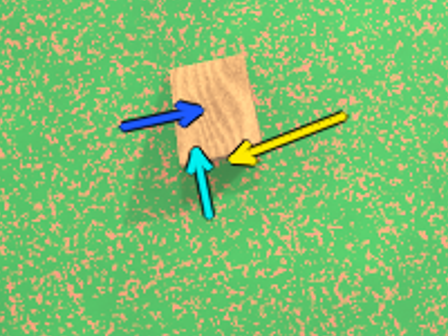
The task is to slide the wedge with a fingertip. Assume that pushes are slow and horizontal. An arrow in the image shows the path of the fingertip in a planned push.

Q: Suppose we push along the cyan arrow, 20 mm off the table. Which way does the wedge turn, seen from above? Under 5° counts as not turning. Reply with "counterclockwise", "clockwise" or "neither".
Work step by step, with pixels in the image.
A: The push goes from (209, 215) to (196, 151).
In the image, it goes mostly up.
The center of mass is at (217, 121). Projected to the push's height, it's at (214, 118).
The push's line passes left of the center of mass.
Pushing up, left of the center of mass, turns it clockwise.
Answer: clockwise
